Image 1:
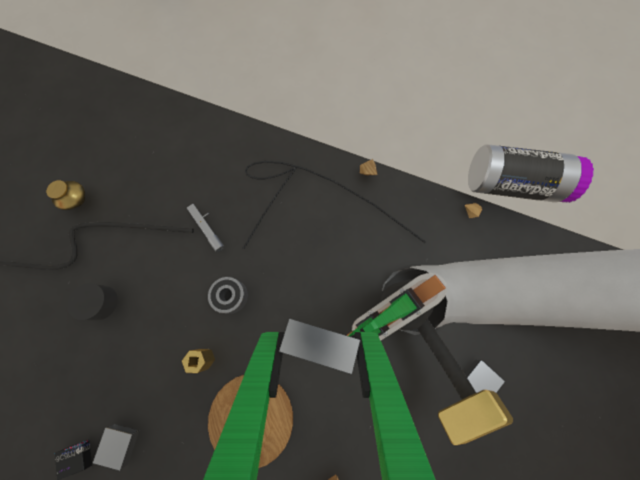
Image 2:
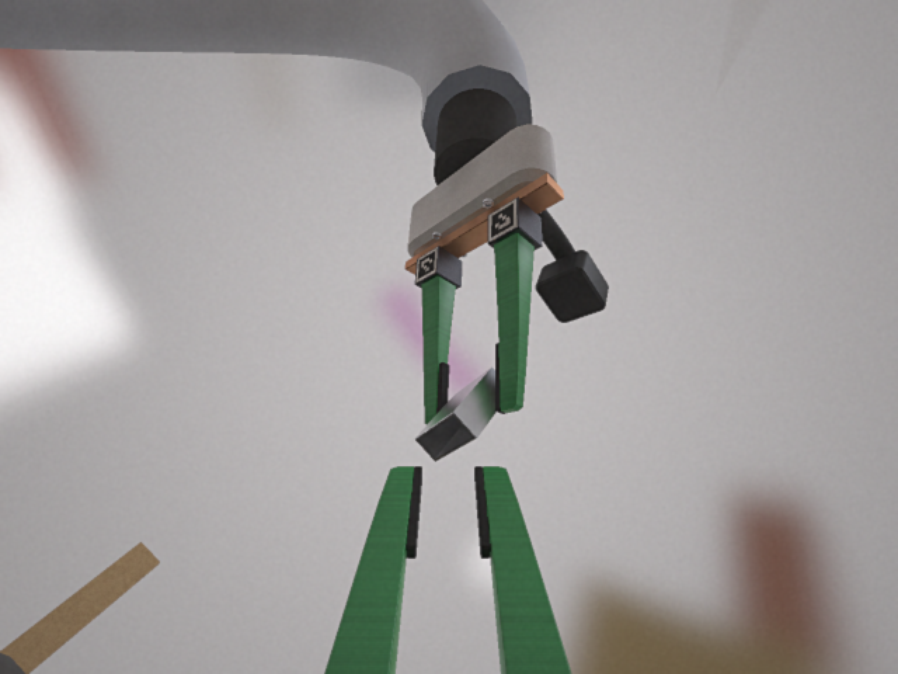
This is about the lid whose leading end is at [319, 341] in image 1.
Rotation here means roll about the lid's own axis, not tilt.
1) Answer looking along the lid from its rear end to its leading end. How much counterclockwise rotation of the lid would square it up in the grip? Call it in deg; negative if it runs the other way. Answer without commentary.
+16.3
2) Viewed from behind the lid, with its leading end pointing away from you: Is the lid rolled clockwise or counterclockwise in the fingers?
clockwise
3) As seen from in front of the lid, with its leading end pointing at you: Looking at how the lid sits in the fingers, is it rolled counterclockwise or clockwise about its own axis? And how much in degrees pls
counterclockwise, 16.3°
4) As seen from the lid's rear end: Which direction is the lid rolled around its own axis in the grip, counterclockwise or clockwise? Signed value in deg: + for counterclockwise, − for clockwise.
-16.3
